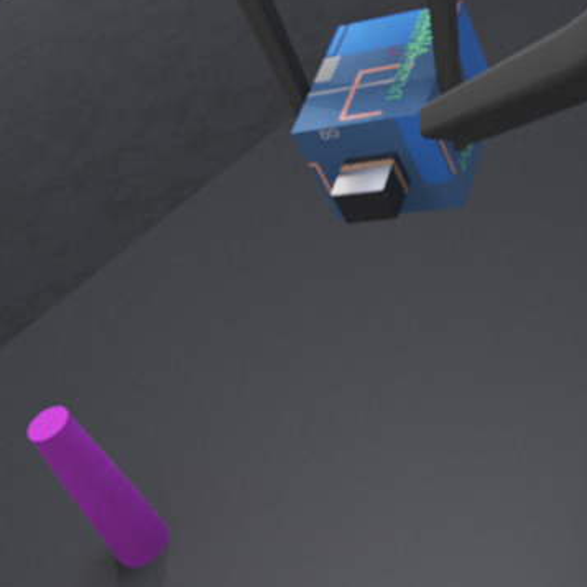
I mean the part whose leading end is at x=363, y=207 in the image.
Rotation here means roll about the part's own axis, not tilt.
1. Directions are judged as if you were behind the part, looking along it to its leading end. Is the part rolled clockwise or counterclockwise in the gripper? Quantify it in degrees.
1° counterclockwise

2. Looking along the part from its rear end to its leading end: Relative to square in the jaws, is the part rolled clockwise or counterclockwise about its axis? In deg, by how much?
1° counterclockwise
